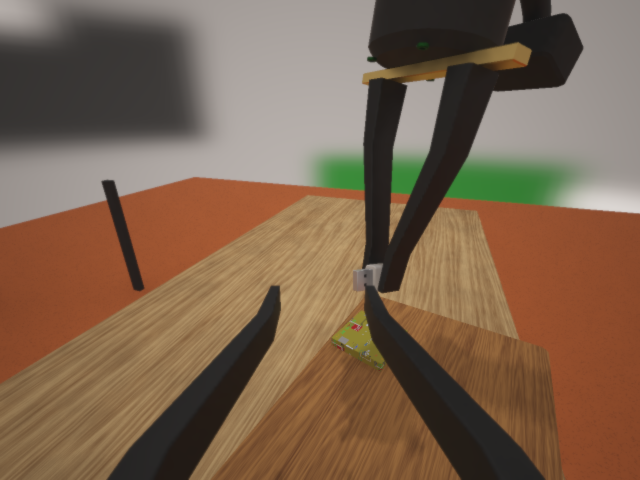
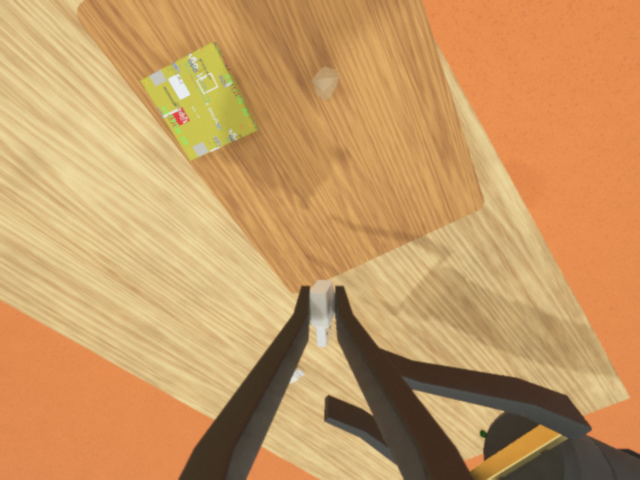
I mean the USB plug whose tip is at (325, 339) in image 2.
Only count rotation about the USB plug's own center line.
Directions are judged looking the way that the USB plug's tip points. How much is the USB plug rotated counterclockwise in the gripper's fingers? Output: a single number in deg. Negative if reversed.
-17

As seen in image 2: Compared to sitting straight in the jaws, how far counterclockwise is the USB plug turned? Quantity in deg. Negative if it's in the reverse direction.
-17

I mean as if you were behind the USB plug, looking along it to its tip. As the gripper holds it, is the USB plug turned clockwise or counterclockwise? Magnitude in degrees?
clockwise, 17°
